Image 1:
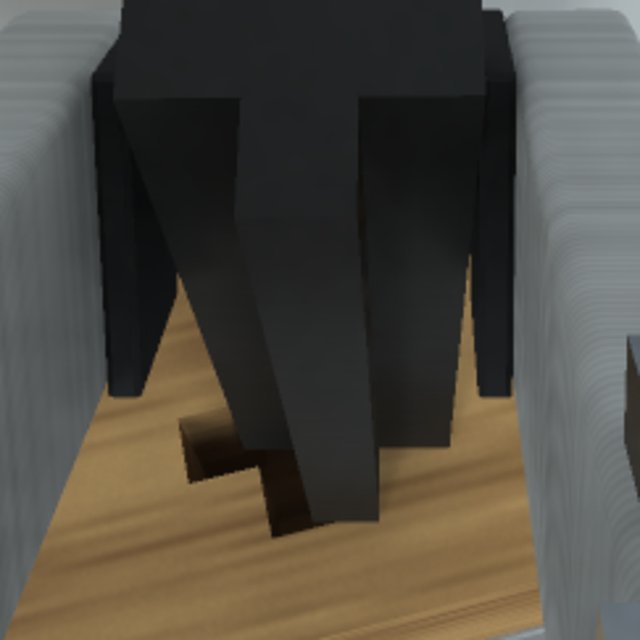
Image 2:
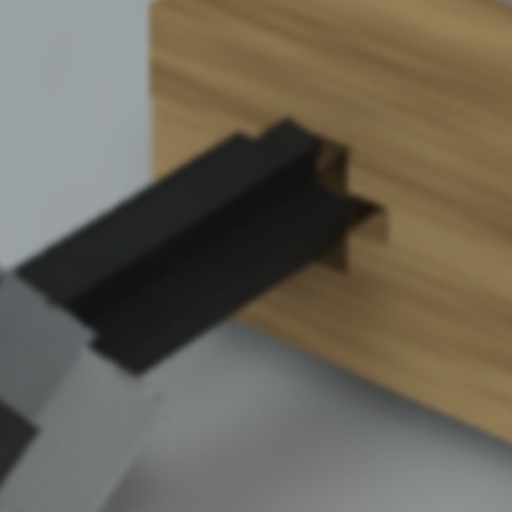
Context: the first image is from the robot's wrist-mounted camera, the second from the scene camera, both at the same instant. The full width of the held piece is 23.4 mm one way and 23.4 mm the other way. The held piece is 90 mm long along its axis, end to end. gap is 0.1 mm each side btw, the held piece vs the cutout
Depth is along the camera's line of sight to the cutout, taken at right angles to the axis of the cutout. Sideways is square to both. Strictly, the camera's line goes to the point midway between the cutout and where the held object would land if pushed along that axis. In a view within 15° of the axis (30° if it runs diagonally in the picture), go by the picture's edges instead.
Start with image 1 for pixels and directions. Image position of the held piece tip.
x=347, y=416
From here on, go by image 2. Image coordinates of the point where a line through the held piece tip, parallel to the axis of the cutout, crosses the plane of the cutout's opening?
x=292, y=184
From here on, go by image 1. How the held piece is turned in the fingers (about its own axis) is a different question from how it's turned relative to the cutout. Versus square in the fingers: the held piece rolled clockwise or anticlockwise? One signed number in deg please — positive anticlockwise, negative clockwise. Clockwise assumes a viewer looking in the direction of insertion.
1
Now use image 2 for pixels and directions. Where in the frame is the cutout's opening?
x=329, y=204
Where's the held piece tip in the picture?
x=291, y=185
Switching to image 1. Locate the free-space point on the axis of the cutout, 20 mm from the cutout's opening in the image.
x=269, y=374
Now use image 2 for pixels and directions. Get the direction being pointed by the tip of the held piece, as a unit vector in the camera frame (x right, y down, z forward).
[0.59, -0.37, 0.71]
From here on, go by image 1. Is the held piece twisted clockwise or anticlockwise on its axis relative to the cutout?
clockwise
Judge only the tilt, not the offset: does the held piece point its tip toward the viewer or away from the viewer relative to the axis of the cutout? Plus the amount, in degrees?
away, 1°
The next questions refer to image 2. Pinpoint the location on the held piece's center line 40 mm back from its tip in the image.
x=123, y=292
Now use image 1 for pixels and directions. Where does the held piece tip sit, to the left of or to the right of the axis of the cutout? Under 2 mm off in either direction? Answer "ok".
right
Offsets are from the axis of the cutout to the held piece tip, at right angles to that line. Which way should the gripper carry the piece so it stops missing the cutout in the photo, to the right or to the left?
It should carry it to the left.
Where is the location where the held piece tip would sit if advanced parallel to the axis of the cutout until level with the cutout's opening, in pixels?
x=347, y=416
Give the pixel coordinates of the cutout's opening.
x=284, y=425
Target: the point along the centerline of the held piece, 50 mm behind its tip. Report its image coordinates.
x=328, y=264
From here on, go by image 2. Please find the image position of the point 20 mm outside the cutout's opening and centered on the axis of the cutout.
x=248, y=258
